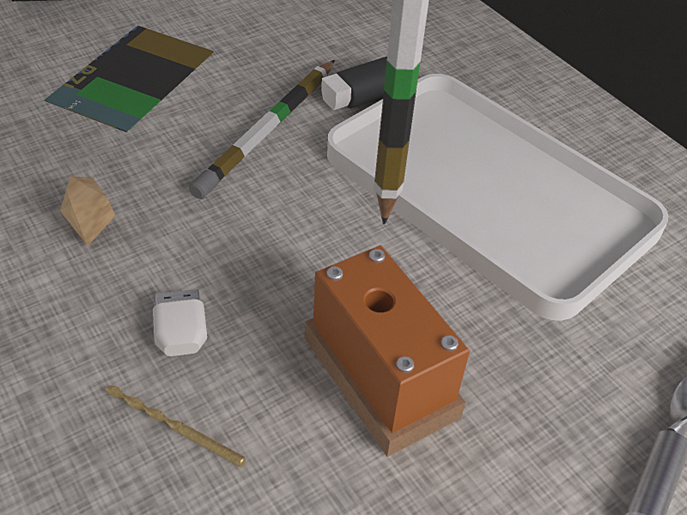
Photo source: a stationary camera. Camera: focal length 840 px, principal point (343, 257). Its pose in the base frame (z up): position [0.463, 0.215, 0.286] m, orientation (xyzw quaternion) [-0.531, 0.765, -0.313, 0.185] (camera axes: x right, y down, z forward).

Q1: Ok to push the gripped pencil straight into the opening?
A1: Not yet. Shift the gripped pencil 1.8 mm right. Then push it straight in.
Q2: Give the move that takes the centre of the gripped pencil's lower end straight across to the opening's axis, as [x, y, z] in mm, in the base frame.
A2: [-0.8, -1.5, 0.0]
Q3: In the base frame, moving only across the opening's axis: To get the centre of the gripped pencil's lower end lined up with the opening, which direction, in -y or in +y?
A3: -y
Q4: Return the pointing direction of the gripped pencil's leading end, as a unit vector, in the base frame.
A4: [0.00, 0.00, -1.00]
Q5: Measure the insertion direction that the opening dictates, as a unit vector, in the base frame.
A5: [0.00, 0.00, -1.00]
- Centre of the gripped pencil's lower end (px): (384, 223)
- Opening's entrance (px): (379, 300)
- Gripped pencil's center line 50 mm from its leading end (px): (398, 104)
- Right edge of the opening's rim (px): (393, 301)
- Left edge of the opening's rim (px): (365, 298)
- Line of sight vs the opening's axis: 40 degrees
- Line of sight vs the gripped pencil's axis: 45 degrees
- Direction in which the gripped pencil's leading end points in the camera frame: [-0.05, 0.68, 0.73]
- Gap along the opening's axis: 40.6 mm
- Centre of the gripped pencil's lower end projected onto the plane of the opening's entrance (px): (374, 299)
